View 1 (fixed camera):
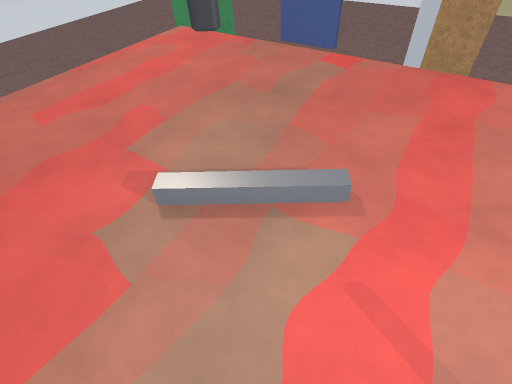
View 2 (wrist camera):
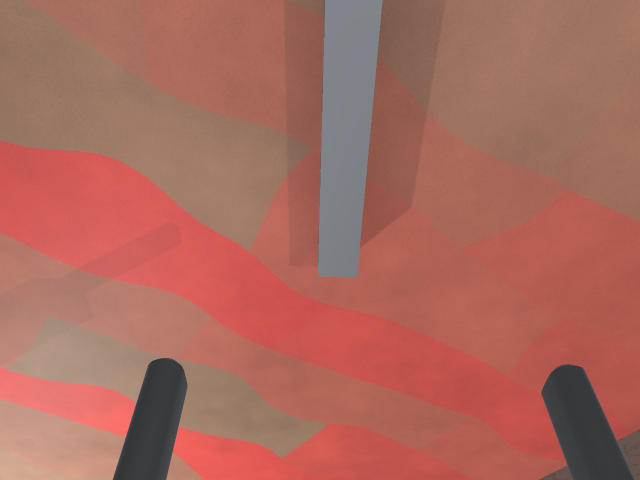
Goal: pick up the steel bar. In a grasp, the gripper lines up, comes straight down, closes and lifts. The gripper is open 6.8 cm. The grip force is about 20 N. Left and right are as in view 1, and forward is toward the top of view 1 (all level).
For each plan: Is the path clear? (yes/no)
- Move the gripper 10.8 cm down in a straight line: yes
